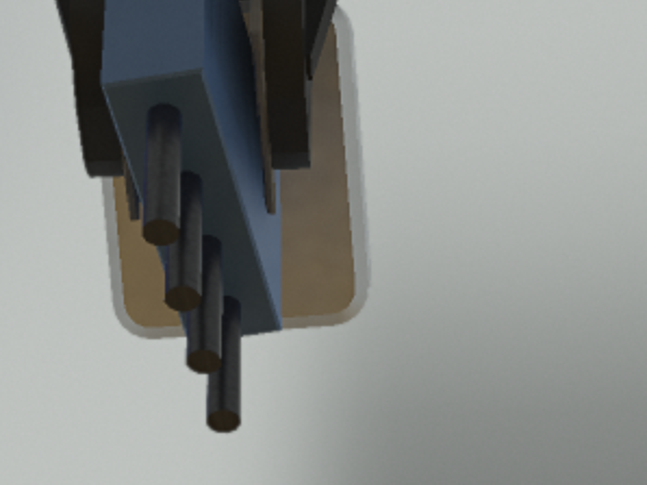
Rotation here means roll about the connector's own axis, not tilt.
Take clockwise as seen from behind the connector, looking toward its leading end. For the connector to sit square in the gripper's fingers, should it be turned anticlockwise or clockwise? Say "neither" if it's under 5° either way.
Anticlockwise
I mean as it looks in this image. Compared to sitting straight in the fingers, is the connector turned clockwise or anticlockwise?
Anticlockwise
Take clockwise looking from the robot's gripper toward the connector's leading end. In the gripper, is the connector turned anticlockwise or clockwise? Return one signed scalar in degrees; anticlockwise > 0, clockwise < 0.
-9
